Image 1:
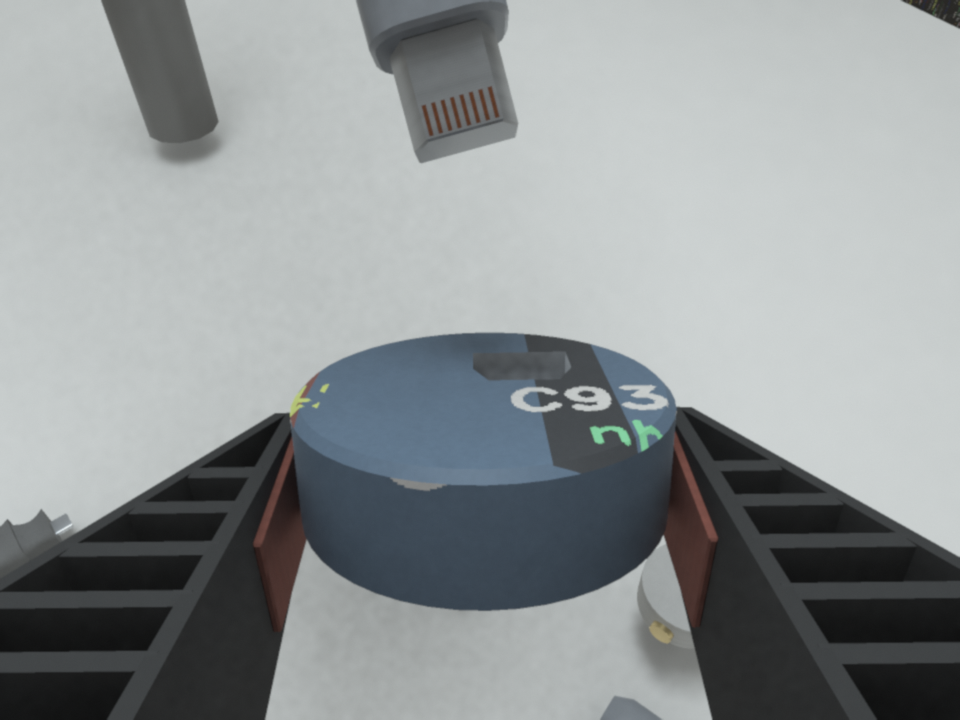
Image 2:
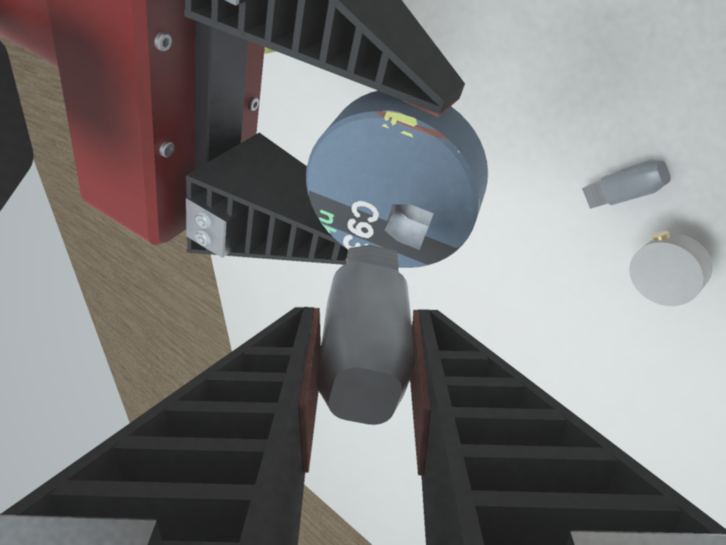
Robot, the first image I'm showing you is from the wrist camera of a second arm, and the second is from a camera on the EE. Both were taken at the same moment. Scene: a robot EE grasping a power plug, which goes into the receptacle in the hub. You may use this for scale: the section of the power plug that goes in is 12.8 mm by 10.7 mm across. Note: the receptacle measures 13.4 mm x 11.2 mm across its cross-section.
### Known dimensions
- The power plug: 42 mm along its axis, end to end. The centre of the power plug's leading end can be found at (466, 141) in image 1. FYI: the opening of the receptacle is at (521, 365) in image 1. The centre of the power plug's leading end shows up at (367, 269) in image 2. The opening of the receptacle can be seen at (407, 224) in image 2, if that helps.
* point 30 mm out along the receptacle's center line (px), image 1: (522, 137)
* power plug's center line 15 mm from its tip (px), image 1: (434, 16)
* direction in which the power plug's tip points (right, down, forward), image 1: [0.26, 0.96, 0.07]
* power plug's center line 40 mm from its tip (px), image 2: (364, 389)
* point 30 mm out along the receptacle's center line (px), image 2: (373, 295)
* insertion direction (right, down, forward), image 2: [0.33, -0.62, 0.71]
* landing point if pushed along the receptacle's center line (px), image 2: (402, 200)
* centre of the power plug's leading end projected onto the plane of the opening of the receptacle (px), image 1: (471, 374)

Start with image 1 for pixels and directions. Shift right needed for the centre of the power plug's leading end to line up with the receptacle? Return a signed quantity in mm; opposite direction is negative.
7

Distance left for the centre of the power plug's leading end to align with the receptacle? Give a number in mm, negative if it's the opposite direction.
-7

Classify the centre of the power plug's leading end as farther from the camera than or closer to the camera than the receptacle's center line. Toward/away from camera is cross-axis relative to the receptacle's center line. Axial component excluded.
closer

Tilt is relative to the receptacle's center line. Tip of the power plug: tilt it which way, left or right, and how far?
14° to the left

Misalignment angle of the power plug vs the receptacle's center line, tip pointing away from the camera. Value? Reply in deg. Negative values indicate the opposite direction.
-15

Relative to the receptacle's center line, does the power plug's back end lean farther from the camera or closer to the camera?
farther

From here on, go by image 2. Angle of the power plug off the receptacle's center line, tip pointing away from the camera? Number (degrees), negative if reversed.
16

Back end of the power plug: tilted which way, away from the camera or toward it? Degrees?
Toward the camera, 16°

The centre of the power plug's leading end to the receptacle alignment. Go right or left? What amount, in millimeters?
right, 4 mm

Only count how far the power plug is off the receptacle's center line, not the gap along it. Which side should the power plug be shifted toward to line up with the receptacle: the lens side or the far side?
the far side
